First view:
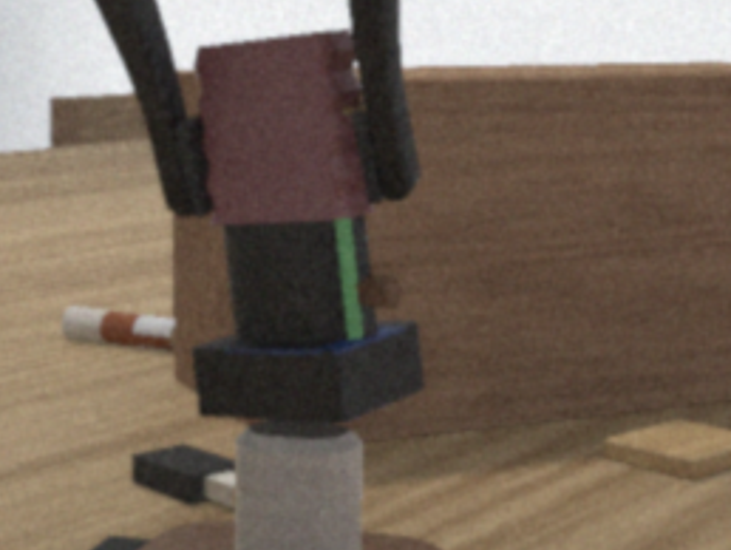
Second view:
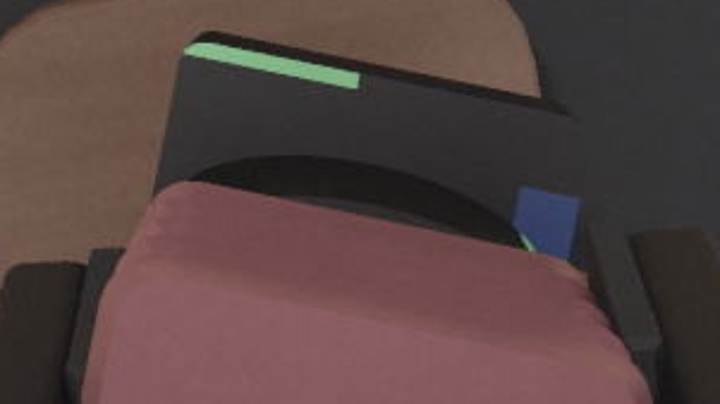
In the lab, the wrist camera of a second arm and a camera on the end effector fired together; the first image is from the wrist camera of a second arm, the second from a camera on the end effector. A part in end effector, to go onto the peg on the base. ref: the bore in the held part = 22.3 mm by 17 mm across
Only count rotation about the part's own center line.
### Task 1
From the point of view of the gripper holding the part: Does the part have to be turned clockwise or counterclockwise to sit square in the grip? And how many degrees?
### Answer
counterclockwise, 14.9 degrees
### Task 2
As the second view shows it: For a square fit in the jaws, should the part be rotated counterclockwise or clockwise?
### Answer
counterclockwise
